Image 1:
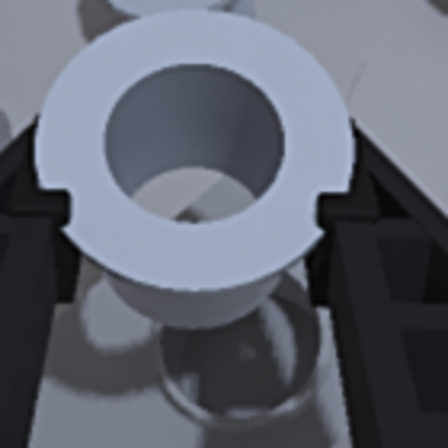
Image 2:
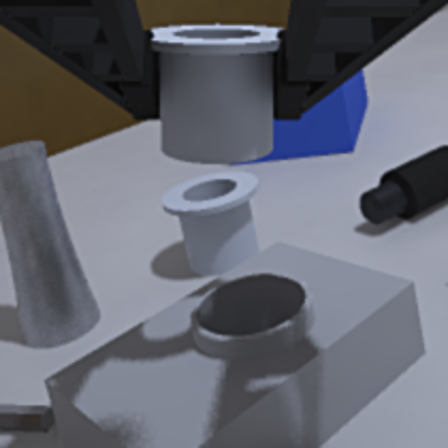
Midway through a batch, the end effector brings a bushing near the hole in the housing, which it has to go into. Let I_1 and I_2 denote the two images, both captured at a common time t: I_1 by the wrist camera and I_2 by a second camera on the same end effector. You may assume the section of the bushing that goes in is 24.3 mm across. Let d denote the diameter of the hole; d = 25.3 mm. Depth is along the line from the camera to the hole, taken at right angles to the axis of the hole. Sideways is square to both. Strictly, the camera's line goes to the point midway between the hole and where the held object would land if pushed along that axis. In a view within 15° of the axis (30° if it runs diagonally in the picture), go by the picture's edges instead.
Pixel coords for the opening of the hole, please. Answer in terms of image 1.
(239, 335)
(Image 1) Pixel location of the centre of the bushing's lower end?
(193, 235)
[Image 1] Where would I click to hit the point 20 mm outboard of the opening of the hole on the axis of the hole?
(217, 293)
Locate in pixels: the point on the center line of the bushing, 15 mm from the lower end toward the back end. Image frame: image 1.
(193, 182)
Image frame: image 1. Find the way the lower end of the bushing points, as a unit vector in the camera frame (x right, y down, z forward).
[0.00, 0.46, 0.89]
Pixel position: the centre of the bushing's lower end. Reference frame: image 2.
(217, 147)
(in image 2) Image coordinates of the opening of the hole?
(250, 303)
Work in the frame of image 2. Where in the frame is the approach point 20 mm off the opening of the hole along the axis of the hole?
(232, 222)
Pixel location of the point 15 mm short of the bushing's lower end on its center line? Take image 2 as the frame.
(216, 79)
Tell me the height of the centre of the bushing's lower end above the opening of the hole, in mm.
37.0
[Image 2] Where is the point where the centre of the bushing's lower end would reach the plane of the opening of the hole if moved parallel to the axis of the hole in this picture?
(250, 299)
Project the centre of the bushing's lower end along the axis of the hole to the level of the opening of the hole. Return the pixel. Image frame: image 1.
(239, 324)
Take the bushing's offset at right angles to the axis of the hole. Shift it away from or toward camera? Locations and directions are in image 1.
Toward
